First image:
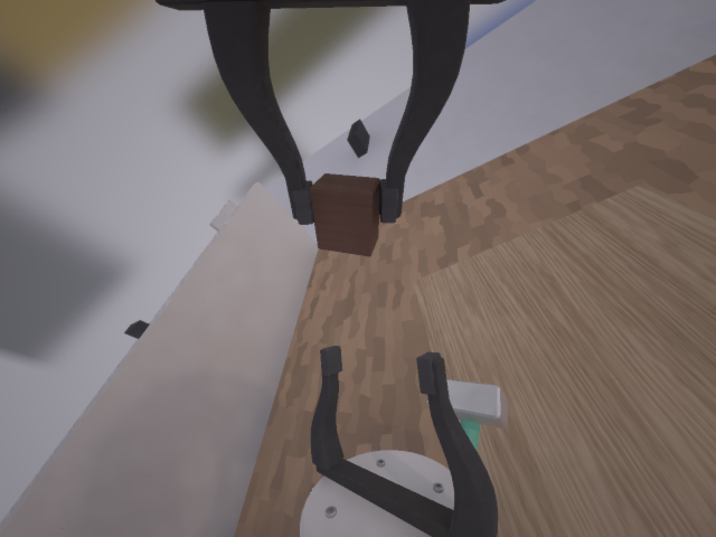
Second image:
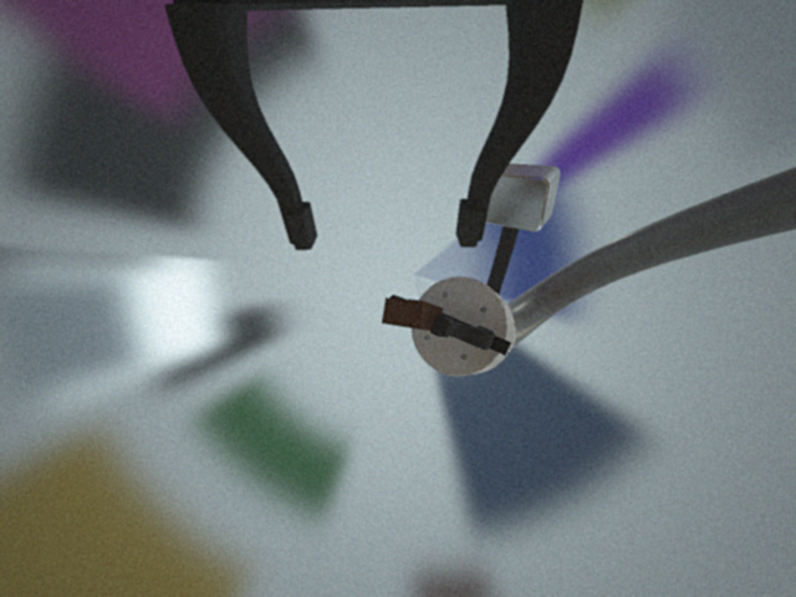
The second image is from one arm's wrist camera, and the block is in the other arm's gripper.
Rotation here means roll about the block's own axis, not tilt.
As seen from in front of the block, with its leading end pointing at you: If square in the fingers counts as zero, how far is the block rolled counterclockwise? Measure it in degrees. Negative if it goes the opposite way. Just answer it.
16
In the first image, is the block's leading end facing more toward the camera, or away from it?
Away
